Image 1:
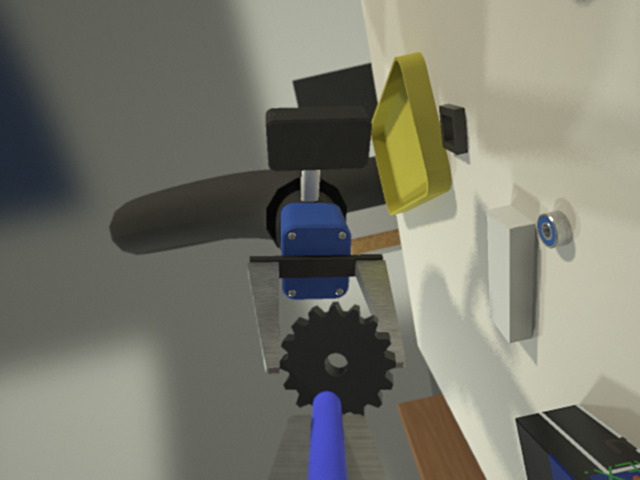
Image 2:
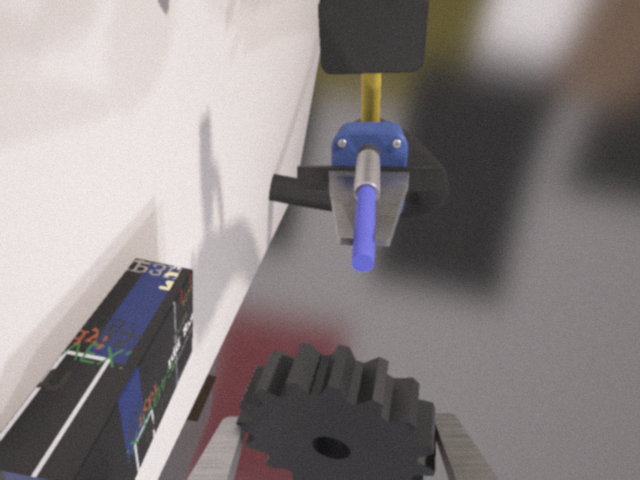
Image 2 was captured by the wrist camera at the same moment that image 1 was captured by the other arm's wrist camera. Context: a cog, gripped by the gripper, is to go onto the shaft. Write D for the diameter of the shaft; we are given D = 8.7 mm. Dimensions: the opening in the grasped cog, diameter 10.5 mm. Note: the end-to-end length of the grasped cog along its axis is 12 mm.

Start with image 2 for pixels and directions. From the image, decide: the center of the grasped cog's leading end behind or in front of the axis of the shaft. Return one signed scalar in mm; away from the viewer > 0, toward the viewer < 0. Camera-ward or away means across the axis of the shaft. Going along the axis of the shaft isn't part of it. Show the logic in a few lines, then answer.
Image 2: leading end at [340, 407], shaft at [362, 263]
Image 1: leading end at [336, 364], shaft at [326, 405]
Let g be the gap along the axis, d the offset away from image 2's camera, and s the offset to the right in image 2
s ≈ -4.0 mm
In image 2 it looks 41.4 mm out along the axis: 0.62 g + 0.78 d + 0.02 s = 41.4
In image 1 it looks 16.9 mm out along the axis: 0.4 g - 0.92 d - 0.04 s = 16.9
Solving: g = 58.0 mm, d = 7.0 mm
So: +7.0

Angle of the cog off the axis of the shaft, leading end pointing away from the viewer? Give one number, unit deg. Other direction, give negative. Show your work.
Leading end at [340, 407]
10 mm back along its center line: [332, 440]
If it were straight, that would be at [337, 440]
The difference has a component of 0.2 px away from the viewer
At about 2.01 px/mm, that's 0.2 / 2.01 = 0.1 mm
Its tail end leans asin(0.1 / 10) = 1° that way, so its leading end points toward the viewer
So: -1

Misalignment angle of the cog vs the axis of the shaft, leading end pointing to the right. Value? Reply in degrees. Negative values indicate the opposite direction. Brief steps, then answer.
Leading end at [340, 407]
10 mm back along its center line: [332, 440]
If it were straight, that would be at [337, 440]
The difference has a component of 4.8 px to the left
At about 3.75 px/mm, that's 4.8 / 3.75 = 1.3 mm
Its tail end leans asin(1.3 / 10) = 7° that way, so its leading end points to the right
So: +7
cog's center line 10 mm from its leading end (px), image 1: [338, 358]
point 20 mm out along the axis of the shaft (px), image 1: [326, 381]
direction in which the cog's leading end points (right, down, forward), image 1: [-0.14, 0.04, -0.99]
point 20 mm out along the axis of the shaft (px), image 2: [360, 299]
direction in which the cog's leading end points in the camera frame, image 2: [0.24, -0.57, 0.78]
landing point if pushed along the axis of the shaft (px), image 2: [351, 276]
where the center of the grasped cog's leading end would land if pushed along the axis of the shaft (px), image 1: [340, 426]
